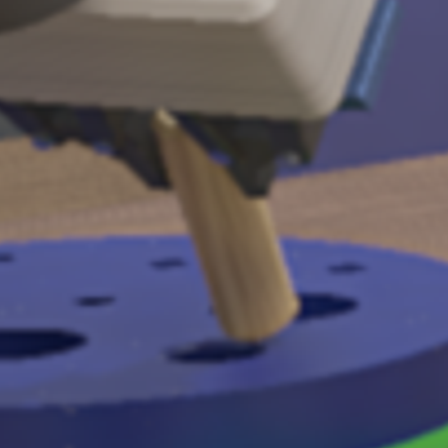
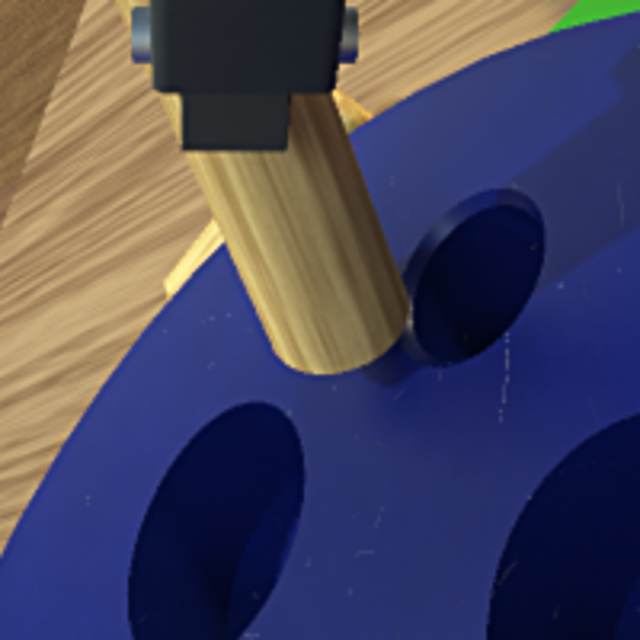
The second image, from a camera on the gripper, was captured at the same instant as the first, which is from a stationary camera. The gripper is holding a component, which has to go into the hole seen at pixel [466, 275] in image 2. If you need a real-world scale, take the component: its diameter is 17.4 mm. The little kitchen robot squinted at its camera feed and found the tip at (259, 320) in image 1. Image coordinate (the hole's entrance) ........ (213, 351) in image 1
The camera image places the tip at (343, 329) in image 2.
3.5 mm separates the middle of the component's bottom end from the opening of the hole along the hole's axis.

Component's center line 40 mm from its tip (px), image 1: (213, 175)
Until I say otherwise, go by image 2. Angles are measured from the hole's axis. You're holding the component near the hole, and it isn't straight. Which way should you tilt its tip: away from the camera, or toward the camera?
toward
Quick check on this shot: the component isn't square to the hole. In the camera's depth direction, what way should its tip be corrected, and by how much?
Toward the camera, 15°
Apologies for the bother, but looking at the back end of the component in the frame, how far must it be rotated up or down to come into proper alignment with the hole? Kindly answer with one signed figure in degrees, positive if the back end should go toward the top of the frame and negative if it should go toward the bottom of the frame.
-26°
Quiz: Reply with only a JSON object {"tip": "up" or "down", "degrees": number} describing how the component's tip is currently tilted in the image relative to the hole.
{"tip": "down", "degrees": 26}
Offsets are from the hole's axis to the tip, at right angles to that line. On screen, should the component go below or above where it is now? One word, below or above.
above
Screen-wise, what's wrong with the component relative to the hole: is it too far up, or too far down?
It's too far down on the screen.
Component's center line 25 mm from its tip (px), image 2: (280, 175)
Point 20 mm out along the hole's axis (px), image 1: (210, 257)
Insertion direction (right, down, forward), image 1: [0.02, 1.00, 0.03]
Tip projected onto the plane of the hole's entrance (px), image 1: (259, 336)
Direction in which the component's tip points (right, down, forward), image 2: [0.34, 0.80, 0.50]
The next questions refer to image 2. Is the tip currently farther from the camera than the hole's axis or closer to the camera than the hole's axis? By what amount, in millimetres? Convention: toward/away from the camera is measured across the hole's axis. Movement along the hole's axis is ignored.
Farther, 10 mm
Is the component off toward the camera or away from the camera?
away from the camera
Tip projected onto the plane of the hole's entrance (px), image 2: (364, 342)
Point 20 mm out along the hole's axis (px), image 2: (341, 190)
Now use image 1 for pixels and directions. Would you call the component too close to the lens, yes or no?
No
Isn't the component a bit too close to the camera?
No
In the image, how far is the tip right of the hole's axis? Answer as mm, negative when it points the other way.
10
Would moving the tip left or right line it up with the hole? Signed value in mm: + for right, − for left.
-10
